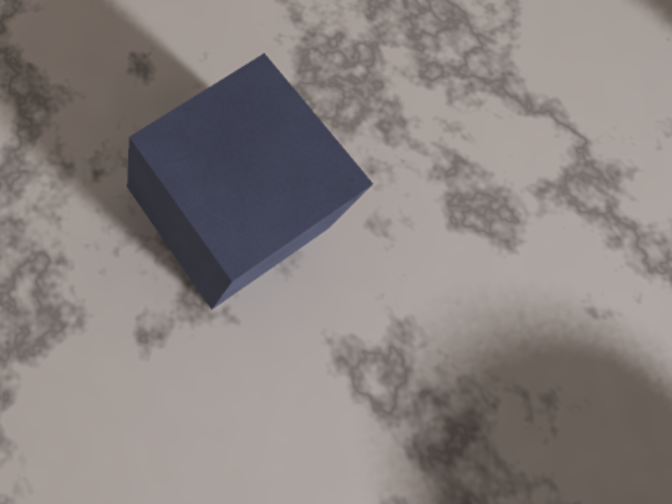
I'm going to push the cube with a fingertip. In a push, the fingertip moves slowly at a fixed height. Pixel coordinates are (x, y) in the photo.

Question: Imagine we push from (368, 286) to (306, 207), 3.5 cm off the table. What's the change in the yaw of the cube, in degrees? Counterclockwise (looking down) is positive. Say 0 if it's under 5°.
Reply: 18
